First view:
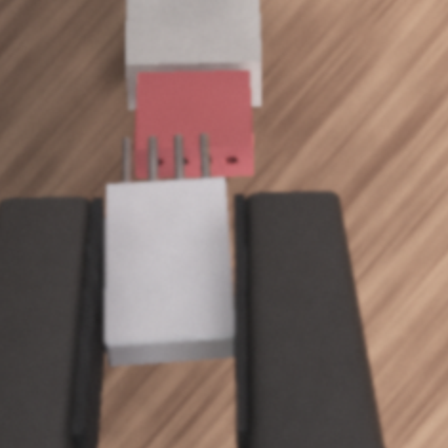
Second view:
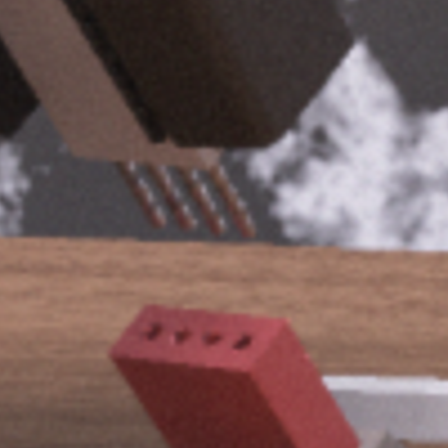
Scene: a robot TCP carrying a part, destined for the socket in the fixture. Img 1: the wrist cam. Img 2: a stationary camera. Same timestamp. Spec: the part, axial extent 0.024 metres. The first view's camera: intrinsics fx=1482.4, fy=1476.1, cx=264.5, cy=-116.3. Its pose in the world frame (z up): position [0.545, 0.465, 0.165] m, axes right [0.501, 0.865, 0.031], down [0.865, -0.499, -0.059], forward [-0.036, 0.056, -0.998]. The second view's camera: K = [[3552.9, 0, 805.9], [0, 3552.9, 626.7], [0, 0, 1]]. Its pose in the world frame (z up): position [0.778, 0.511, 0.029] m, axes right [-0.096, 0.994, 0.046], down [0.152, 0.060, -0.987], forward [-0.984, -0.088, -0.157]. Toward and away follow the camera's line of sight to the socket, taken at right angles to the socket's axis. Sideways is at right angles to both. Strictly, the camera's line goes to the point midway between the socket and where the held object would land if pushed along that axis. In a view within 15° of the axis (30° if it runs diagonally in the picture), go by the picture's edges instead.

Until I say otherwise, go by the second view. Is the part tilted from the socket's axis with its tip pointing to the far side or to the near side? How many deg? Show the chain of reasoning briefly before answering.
If it were straight, the part would be seen about 59° from end-on
It's seen about 57° from end-on
Its back end leans 59 - 57 = 2° to the near side, so its tip points to the far side
Final answer: Far side, 2 deg

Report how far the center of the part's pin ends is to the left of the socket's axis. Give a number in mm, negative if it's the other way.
-4.0

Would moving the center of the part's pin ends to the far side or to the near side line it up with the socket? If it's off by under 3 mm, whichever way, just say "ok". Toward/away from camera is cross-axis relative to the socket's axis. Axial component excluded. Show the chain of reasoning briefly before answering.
The second view: tip at (203, 227), socket at (196, 336)
The first view: tip at (165, 138), socket at (194, 162)
Let g be the gap along the axis, d the offset away from the second view's camera, and s the offset to the right in the second view
s ≈ 4.0 mm
In the second view it looks 5.6 mm out along the axis: 0.84 g + 0.54 d - 0.01 s = 5.6
In the first view it looks -2.4 mm out along the axis: 0.75 g - 0.37 d - 0.54 s = -2.4
Solving: g = 2.7 mm, d = 6.2 mm
Final answer: Near side

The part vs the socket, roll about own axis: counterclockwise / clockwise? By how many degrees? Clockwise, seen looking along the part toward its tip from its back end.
Counterclockwise, 1 deg
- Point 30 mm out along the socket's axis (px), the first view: (194, 425)
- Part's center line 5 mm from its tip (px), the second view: (169, 168)
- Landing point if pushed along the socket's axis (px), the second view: (223, 259)
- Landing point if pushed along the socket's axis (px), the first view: (165, 117)
